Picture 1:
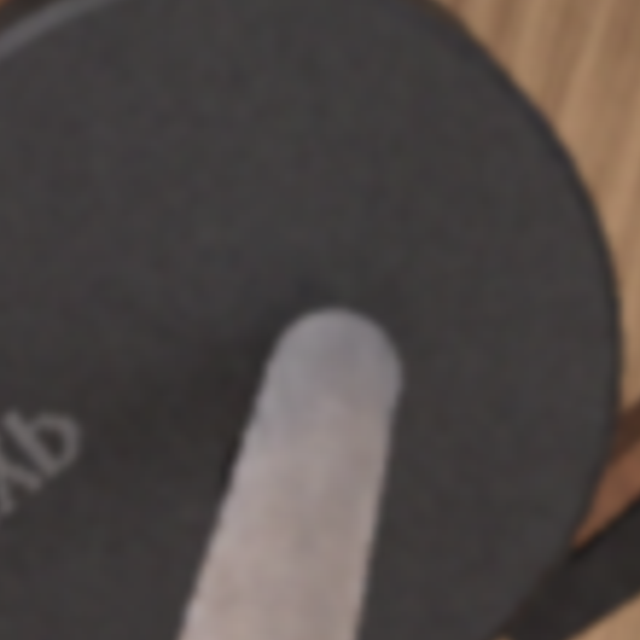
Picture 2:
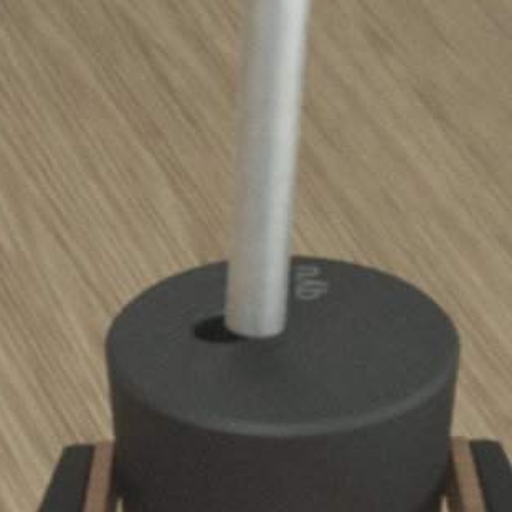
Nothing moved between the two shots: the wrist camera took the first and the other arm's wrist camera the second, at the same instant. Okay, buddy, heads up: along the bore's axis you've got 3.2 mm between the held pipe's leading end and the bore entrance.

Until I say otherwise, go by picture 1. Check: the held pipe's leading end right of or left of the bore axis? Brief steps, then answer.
Tip at [334, 375], bore at [296, 488]
Gap along the axis ≈ 3.2 mm
Pushed straight in, it lands at [330, 363]
Its miss has a component of 29.7 px right
Scale that way ≈ 19.9 px/mm
Offset = 29.7 / 19.9 = 1.5 mm
So: right

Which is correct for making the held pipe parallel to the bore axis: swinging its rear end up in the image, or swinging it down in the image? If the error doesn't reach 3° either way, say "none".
none

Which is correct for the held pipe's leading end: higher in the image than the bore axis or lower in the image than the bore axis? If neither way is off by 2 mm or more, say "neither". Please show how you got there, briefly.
Tip at [334, 375], bore at [296, 488]
Gap along the axis ≈ 3.2 mm
Pushed straight in, it lands at [330, 363]
Its miss has a component of 125.0 px up in the image
Scale that way ≈ 19.69 px/mm
Offset = 125.0 / 19.69 = 6.3 mm
So: higher

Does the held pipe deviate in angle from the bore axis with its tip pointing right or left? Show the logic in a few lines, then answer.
Tip at [334, 375]
30 mm back along its center line: [299, 514]
If it were straight, that would be at [381, 511]
The difference has a component of 81.1 px left
At about 23.56 px/mm, that's 81.1 / 23.56 = 3.4 mm
Its rear end leans asin(3.4 / 30) = 7° that way, so its tip points right
So: right
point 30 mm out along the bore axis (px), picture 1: [336, 637]
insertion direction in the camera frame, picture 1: [0.02, -0.35, 0.94]
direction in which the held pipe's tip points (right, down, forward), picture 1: [0.14, -0.35, 0.93]
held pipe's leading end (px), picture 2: [254, 324]
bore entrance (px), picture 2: [222, 326]
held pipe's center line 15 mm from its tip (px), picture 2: [263, 186]
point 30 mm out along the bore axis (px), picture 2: [213, 53]
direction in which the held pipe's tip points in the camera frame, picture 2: [-0.06, 0.83, 0.55]
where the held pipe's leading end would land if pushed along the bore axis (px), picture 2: [255, 349]

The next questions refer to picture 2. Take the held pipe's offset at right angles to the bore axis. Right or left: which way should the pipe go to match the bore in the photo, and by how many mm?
Left, 3.6 mm

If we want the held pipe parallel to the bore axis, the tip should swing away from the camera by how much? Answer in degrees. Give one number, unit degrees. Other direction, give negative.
5
